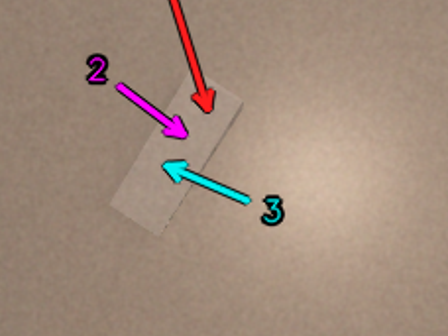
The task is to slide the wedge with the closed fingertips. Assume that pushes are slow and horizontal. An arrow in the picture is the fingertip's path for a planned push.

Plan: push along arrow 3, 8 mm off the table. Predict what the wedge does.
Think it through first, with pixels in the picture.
The push goes from [247, 200] to [166, 165].
In the picture, it goes mostly left.
The center of mass is at [187, 136].
The push's line passes below the center of mass.
Pushing left, below the center of mass, turns it clockwise.
Answer: It slides, and turns clockwise by about 35° (seen from above).
